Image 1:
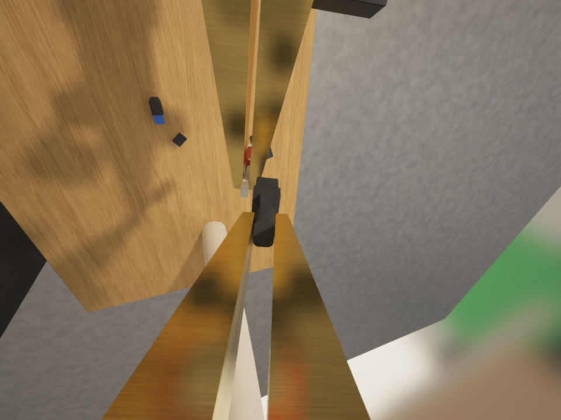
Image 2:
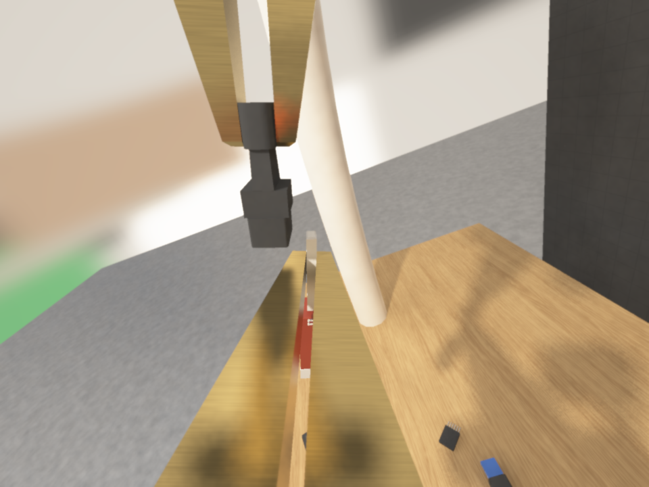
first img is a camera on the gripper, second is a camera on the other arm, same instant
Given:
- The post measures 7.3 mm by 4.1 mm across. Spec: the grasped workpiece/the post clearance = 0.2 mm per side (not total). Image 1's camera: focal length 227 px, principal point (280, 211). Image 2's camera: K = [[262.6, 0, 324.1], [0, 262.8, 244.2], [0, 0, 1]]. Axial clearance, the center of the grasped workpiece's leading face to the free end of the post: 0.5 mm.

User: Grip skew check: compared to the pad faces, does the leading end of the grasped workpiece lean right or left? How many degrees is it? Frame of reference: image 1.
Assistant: 1.7 degrees left

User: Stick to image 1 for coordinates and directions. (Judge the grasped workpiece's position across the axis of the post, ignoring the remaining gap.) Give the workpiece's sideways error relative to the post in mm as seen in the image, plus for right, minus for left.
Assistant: +13.7 mm

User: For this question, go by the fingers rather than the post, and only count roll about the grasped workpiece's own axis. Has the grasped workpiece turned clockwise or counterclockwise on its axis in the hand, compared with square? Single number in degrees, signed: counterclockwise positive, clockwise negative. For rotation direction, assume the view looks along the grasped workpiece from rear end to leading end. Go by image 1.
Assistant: -3.3

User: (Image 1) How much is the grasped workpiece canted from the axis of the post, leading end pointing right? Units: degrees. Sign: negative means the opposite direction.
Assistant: -1.5

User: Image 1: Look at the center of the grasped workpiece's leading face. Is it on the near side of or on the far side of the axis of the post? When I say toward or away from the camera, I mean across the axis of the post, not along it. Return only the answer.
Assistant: near side

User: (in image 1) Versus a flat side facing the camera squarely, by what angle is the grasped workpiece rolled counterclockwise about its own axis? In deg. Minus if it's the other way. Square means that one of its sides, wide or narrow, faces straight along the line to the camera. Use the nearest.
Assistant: -2.0
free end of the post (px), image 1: (243, 193)
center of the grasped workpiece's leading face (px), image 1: (266, 189)
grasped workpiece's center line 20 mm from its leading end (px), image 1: (265, 205)
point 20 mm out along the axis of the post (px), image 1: (238, 210)
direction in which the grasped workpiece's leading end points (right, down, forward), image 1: [-0.03, -0.54, 0.84]
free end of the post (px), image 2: (311, 233)
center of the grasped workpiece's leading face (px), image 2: (273, 237)
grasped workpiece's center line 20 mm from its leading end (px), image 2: (267, 186)
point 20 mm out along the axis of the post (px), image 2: (310, 184)
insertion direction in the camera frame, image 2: [-0.02, 0.89, 0.45]
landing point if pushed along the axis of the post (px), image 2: (273, 238)
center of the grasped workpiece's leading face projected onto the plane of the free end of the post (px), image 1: (266, 189)

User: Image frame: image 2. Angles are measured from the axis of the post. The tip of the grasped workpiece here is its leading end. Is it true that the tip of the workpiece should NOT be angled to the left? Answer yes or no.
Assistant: no
